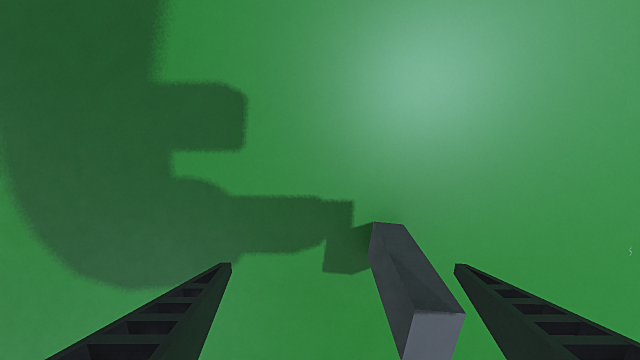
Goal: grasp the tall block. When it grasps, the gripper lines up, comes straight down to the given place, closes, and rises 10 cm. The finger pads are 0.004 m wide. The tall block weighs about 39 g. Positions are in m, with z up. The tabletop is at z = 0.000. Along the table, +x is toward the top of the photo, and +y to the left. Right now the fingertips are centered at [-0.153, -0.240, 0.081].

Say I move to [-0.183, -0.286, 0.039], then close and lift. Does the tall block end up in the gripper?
Yes.

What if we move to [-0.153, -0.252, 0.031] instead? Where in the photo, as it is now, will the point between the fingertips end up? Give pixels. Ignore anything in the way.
[356, 212]

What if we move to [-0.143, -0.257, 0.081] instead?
[392, 242]
